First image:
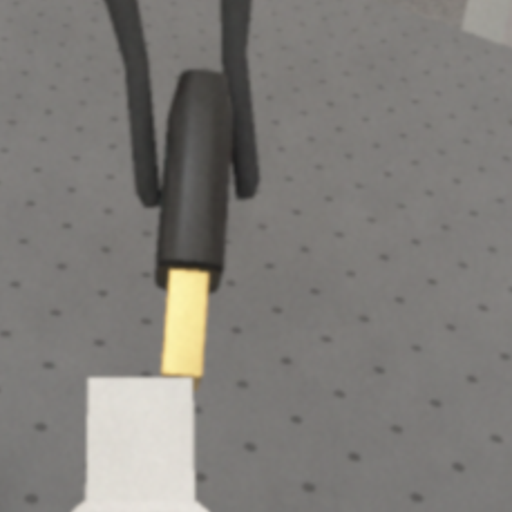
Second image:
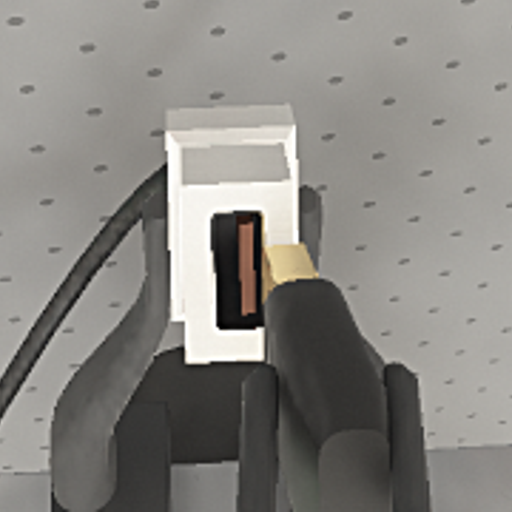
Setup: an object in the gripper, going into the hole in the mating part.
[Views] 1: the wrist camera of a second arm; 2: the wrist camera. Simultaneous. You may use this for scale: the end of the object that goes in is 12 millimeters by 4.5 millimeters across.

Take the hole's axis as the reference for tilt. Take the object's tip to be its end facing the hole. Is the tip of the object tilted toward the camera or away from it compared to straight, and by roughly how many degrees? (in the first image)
Away from the camera, 2°
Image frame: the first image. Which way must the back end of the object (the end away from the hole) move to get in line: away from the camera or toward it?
Away from the camera
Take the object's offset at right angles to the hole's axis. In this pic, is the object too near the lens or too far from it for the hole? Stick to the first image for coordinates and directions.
Too near
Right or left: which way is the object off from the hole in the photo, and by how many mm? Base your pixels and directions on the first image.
Right, 5 mm
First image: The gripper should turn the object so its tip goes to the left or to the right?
So the tip goes to the right.
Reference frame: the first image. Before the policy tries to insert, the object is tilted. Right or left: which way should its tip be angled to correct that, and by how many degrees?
Right, 5 degrees
